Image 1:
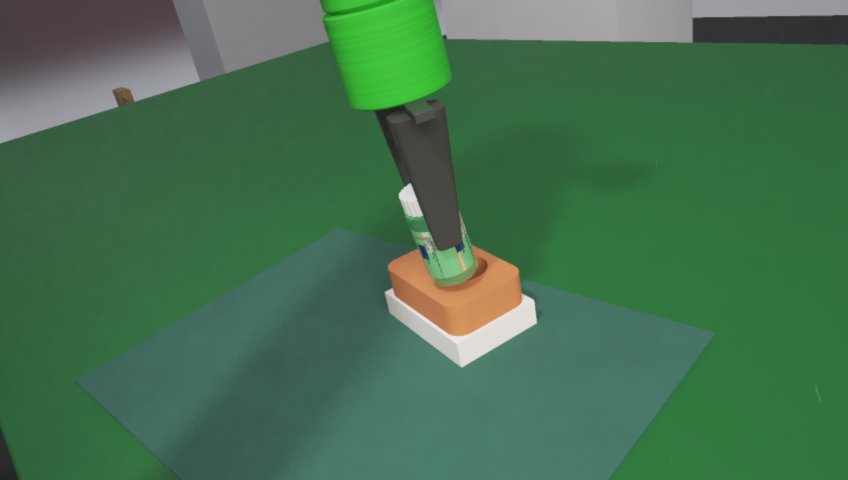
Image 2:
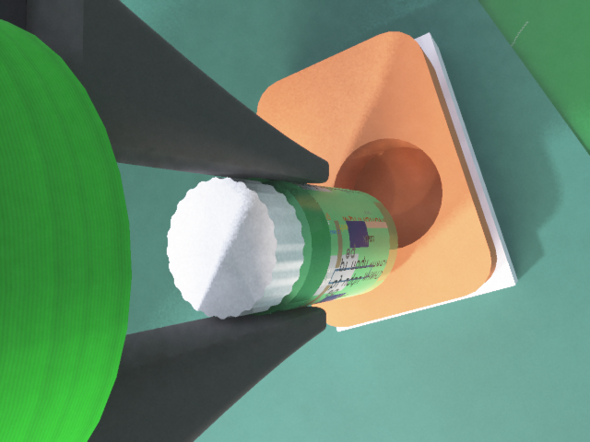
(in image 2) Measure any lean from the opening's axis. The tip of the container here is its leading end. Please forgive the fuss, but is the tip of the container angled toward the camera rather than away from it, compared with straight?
Yes
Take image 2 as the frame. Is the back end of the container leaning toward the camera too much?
No
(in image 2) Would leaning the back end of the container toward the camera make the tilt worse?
No
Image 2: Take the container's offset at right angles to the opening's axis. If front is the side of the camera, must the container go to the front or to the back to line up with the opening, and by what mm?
To the front, 9.1 mm.
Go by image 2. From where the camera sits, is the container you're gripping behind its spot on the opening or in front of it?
Behind
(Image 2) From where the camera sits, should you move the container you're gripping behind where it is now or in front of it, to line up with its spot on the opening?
In front
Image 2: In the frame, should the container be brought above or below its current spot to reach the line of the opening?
Above
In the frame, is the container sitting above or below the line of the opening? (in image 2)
Below
